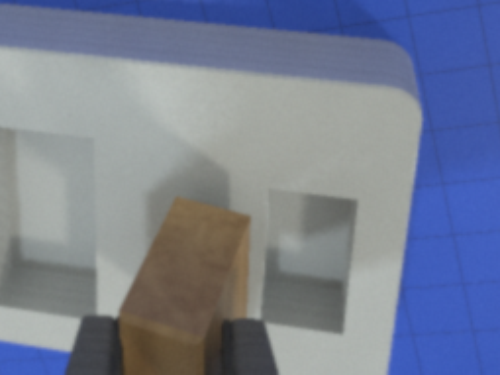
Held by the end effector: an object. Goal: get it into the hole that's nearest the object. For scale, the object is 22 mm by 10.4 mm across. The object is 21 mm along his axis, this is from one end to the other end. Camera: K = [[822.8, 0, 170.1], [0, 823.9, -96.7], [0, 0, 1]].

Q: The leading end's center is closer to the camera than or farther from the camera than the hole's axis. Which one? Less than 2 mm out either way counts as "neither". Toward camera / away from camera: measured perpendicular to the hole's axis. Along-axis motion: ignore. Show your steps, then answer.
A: Leading end at (213, 263), hole at (307, 263)
Gap along the axis ≈ 1.7 mm
Pushed straight in, it lands at (215, 254)
Its miss has a component of 5.5 px farther from the camera
Scale that way ≈ 5.7 px/mm
Offset = 5.5 / 5.7 = 1.0 mm
Answer: neither

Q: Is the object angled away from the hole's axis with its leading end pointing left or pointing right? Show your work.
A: Leading end at (213, 263)
10 mm back along its center line: (189, 321)
If it were straight, that would be at (203, 321)
The difference has a component of 14.2 px left
At about 7.84 px/mm, that's 14.2 / 7.84 = 1.8 mm
Its tail end leans asin(1.8 / 10) = 10° that way, so its leading end points right
Answer: Right

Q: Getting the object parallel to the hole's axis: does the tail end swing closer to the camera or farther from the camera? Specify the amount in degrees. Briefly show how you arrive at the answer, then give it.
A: Leading end at (213, 263)
10 mm back along its center line: (189, 321)
If it were straight, that would be at (203, 321)
The difference has a component of 4.5 px farther from the camera
At about 5.98 px/mm, that's 4.5 / 5.98 = 0.8 mm
Its tail end leans asin(0.8 / 10) = 5° that way, so its leading end points closer to the camera
Answer: Closer, 5°

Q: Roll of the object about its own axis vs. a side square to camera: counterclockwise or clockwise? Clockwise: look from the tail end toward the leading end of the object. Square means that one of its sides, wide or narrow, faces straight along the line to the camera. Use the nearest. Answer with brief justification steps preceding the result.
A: Across its leading end, its midline runs from (183, 254) to (244, 272)
Square to the camera, that would run from (184, 248) to (243, 278)
So it's rolled about 15° counterclockwise
Answer: Counterclockwise

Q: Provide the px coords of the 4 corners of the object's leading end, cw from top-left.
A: (182, 197), (246, 214), (243, 325), (183, 307)

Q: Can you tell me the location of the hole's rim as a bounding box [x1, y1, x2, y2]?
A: [260, 188, 358, 334]

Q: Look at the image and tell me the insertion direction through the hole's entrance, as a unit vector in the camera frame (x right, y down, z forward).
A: [0.17, -0.33, 0.93]
